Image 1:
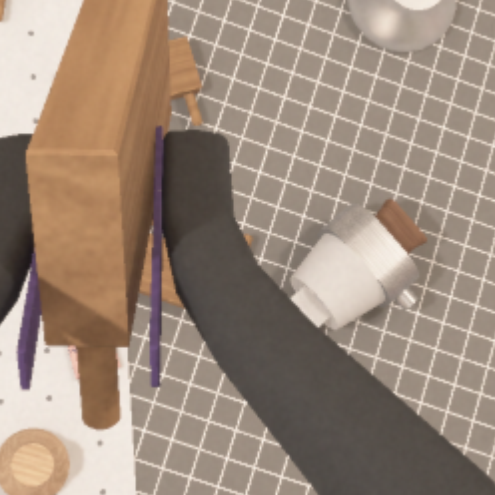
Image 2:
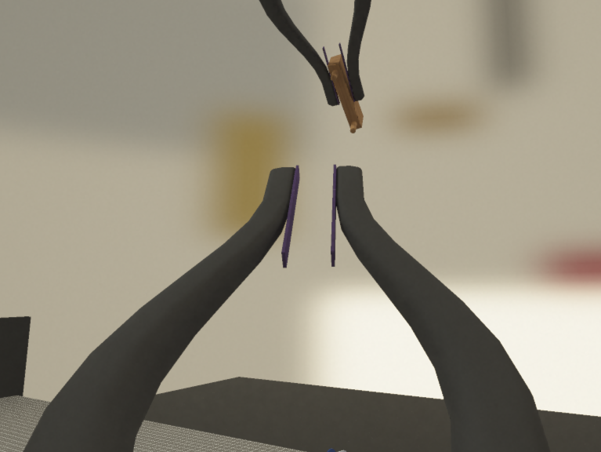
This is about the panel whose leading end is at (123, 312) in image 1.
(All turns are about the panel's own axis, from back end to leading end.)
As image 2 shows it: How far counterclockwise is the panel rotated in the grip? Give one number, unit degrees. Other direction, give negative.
+5
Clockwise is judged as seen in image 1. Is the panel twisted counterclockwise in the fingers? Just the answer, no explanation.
no
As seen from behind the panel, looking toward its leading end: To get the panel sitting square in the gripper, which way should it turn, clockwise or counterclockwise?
counterclockwise
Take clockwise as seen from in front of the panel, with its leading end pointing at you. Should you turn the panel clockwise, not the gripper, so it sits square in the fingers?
yes
